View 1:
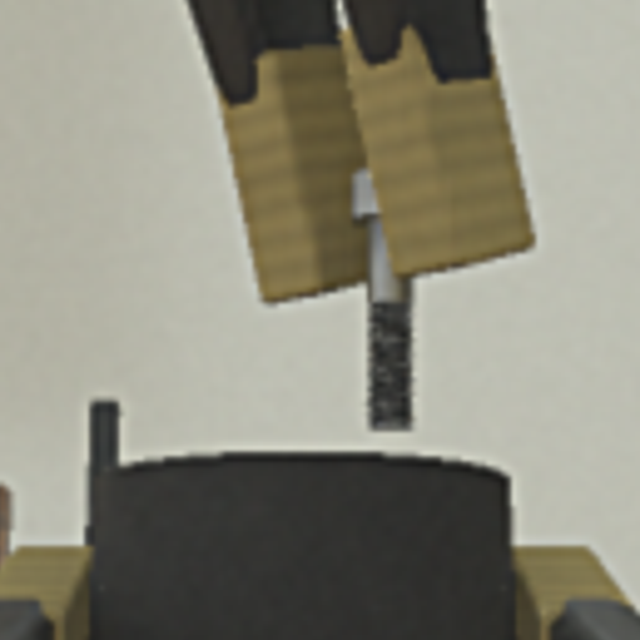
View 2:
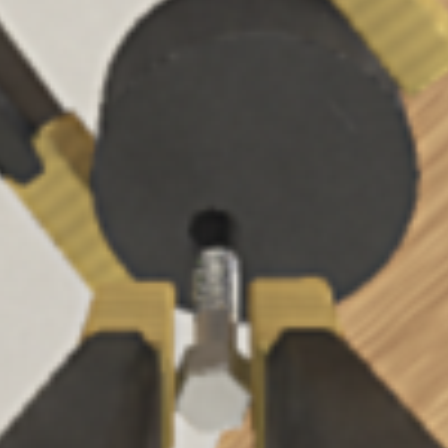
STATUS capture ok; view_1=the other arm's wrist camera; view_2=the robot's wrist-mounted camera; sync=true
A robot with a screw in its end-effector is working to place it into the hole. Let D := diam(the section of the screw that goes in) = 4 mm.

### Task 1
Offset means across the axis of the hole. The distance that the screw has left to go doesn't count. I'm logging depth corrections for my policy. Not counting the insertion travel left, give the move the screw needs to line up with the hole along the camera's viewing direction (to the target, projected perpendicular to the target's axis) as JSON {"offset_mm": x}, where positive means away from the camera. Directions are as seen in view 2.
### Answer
{"offset_mm": -1}
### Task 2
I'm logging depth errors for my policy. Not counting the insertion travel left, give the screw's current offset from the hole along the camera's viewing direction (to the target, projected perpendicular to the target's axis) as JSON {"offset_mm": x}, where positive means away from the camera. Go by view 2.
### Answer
{"offset_mm": 1}
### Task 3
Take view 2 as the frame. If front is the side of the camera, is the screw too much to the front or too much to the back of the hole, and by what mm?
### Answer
Too much to the back, 1 mm.
